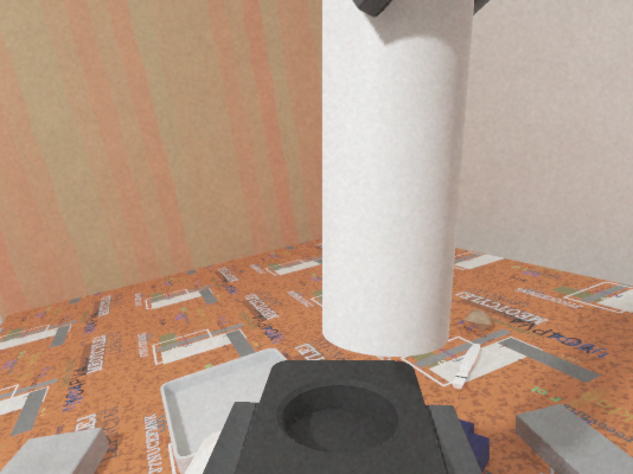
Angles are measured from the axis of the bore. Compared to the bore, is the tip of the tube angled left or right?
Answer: Left.

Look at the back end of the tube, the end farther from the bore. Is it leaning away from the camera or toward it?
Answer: Away

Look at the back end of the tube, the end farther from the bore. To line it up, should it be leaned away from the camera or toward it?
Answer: Toward it

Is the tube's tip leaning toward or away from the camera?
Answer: It's leaning toward the camera.

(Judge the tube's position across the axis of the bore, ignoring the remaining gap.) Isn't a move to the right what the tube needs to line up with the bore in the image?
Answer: No

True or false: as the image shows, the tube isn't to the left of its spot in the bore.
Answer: True
